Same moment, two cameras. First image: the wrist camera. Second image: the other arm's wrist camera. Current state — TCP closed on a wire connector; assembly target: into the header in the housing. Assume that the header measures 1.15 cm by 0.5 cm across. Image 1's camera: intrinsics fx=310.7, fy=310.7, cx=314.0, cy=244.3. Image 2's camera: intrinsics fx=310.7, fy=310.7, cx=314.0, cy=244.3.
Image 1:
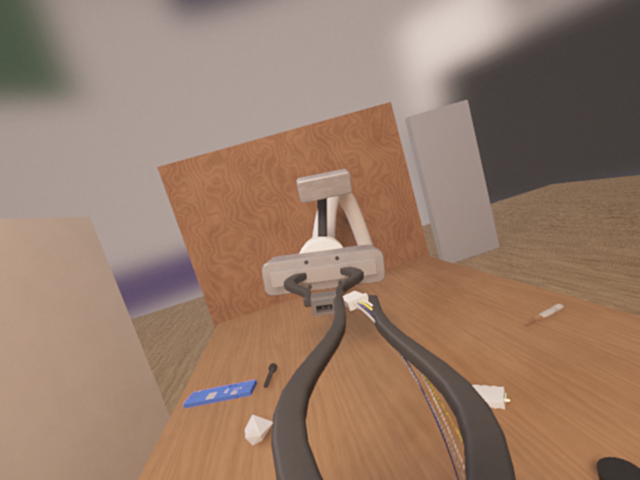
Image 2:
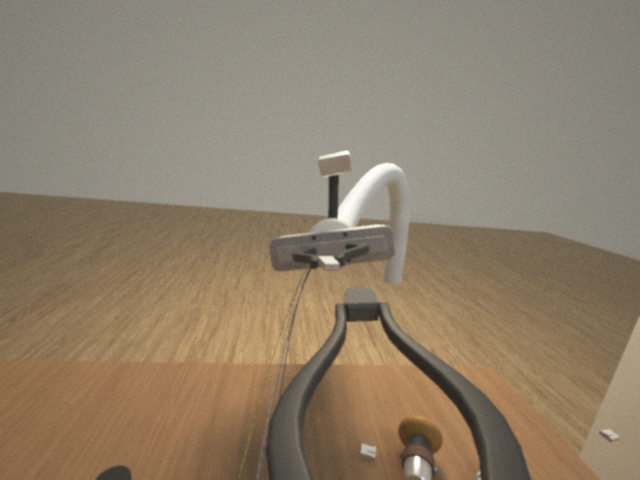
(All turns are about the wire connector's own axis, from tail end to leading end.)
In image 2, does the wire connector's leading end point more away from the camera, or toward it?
toward
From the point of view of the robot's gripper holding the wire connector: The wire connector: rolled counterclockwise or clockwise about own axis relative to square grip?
counterclockwise
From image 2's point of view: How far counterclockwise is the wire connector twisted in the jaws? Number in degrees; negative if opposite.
-15.8
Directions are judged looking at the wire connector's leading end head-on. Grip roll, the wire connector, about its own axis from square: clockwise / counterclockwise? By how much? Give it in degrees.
clockwise, 15.8°
